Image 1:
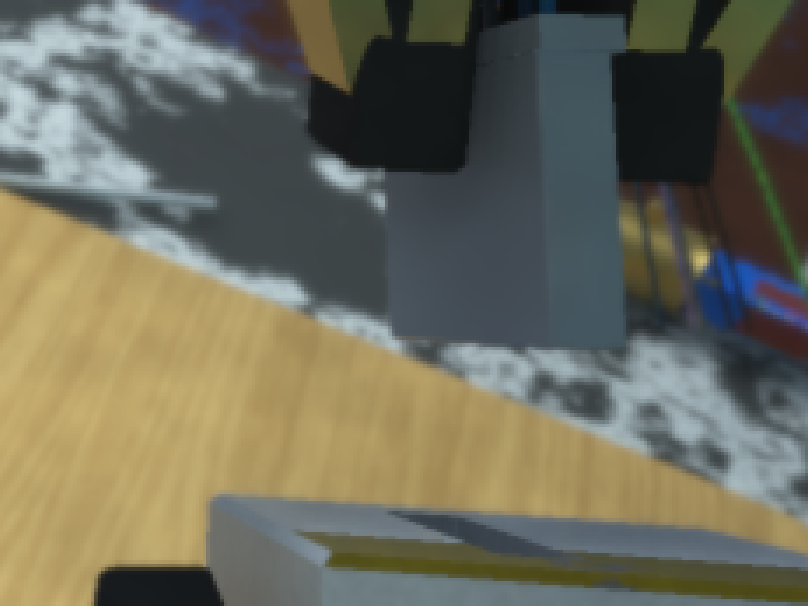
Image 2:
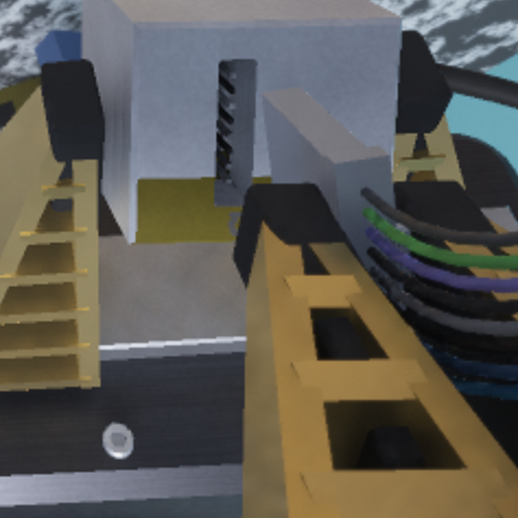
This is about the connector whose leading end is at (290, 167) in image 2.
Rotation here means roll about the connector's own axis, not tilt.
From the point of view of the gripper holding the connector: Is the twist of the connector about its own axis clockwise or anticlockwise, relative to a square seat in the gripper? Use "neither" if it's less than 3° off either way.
anticlockwise
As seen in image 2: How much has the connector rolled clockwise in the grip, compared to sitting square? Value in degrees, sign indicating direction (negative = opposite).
-9.2
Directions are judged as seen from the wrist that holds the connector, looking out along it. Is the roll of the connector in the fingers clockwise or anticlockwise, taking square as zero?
anticlockwise
